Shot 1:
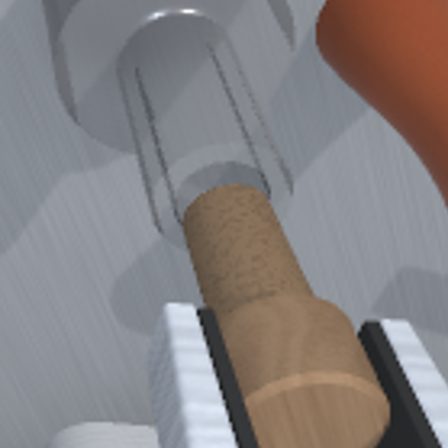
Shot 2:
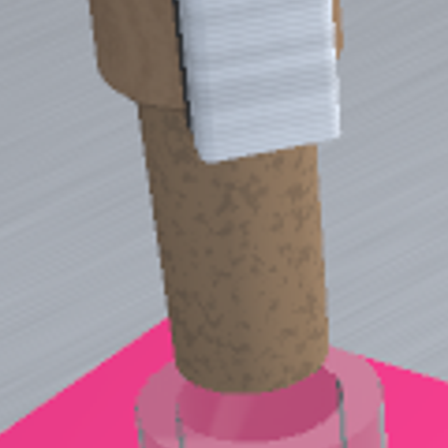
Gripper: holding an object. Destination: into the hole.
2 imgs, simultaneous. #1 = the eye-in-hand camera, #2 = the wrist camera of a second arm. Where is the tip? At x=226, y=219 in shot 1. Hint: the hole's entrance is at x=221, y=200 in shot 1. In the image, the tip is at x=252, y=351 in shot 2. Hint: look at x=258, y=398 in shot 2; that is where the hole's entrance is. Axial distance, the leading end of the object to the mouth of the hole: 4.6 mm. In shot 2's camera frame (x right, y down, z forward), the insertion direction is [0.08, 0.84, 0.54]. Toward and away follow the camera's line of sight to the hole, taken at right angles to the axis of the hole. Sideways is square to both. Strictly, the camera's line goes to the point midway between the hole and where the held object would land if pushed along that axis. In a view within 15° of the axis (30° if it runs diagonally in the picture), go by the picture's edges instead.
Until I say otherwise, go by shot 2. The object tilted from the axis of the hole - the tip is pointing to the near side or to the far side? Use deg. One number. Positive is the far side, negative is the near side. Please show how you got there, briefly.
Tip at x=252, y=351
10 mm back along its center line: x=241, y=250
If it were straight, that would be at x=242, y=248
The difference has a component of 2.2 px to the near side
At about 5.58 px/mm, that's 2.2 / 5.58 = 0.4 mm
Its rear end leans asin(0.4 / 10) = 2° that way, so its tip points to the far side
So: 2
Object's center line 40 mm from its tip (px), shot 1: x=300, y=414
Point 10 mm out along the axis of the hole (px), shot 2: x=249, y=296
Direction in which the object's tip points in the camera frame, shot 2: [0.09, 0.82, 0.57]
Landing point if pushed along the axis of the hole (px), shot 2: x=256, y=398
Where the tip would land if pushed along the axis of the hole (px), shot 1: x=220, y=202
